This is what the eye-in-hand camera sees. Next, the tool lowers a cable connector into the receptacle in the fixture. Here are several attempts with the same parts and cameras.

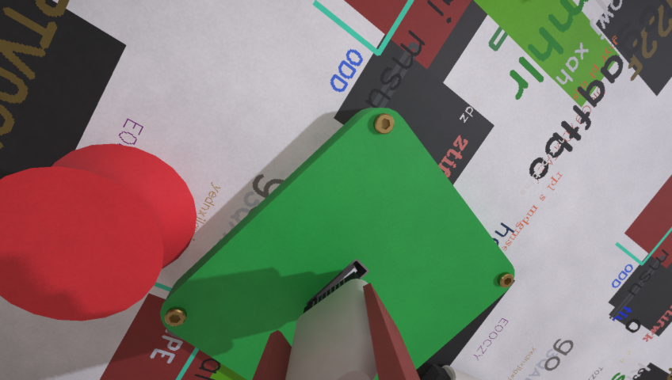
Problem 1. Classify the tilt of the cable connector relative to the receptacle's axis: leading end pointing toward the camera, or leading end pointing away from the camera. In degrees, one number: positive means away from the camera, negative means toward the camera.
6

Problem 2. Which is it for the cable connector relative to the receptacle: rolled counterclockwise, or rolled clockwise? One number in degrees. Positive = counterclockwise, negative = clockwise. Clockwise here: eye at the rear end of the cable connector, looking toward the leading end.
-3

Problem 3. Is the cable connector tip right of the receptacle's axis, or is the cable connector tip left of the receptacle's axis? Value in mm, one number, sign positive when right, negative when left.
-2.0

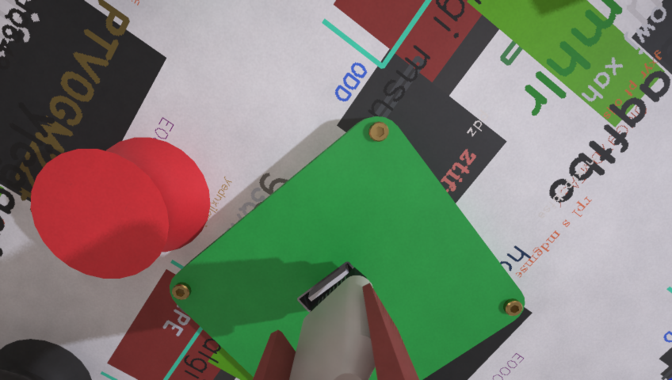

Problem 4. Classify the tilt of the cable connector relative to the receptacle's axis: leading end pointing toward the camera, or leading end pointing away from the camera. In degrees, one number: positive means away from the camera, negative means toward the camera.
-3

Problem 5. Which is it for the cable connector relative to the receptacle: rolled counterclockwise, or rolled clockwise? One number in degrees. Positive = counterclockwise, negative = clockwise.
8

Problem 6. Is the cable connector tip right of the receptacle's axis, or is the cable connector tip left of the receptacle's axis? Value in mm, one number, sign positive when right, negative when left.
3.3

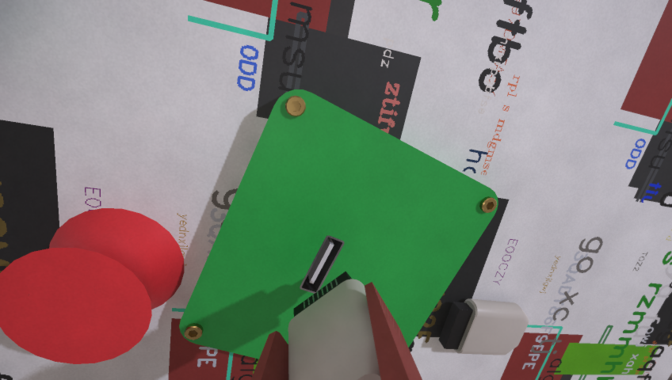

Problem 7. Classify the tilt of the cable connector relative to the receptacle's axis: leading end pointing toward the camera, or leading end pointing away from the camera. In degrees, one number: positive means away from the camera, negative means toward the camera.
3

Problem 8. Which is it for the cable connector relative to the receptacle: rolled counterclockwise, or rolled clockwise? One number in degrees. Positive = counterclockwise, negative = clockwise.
-28

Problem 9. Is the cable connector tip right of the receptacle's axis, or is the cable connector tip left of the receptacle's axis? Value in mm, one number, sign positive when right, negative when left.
-1.5

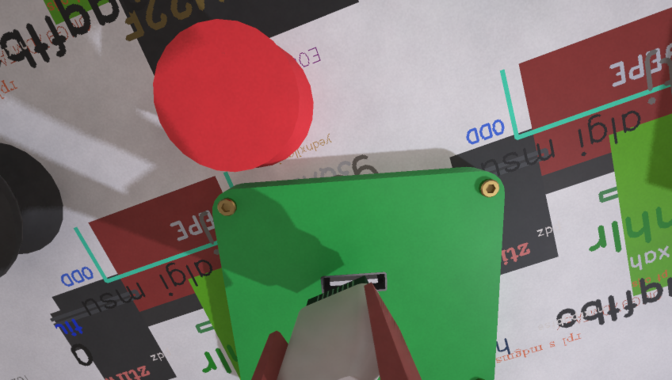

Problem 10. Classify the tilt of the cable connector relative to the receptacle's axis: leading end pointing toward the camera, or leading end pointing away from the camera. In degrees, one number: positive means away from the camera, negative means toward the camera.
0

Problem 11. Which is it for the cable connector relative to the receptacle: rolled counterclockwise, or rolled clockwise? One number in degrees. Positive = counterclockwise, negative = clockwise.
24

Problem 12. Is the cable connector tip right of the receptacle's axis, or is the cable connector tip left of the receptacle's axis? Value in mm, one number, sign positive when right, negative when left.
-5.0
